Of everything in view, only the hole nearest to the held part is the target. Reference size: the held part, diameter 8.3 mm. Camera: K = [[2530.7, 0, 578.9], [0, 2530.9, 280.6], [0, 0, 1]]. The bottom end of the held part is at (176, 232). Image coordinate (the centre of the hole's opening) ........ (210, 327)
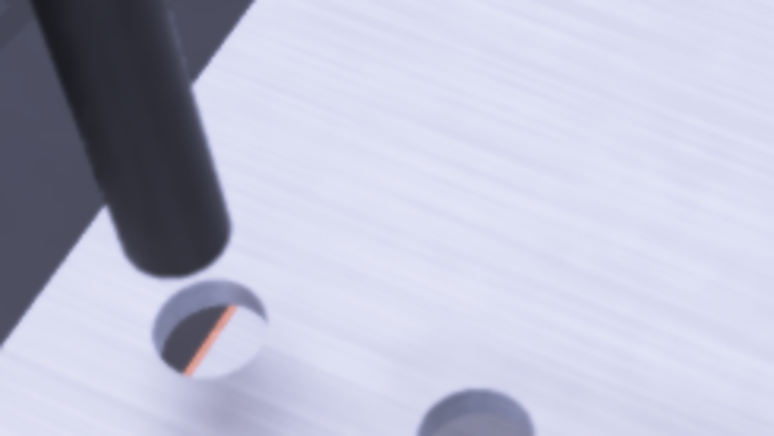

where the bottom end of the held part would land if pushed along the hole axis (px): (202, 311)

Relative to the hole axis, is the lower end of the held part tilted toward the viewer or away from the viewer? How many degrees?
2 degrees away

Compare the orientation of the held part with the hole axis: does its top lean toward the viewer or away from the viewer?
toward

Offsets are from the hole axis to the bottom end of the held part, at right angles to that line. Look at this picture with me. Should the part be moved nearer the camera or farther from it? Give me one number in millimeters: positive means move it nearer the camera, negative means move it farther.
+1.7 mm

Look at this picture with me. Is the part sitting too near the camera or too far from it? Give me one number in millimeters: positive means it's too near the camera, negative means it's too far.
-1.7 mm
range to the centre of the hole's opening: 19.6 cm
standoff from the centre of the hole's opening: 10.7 mm
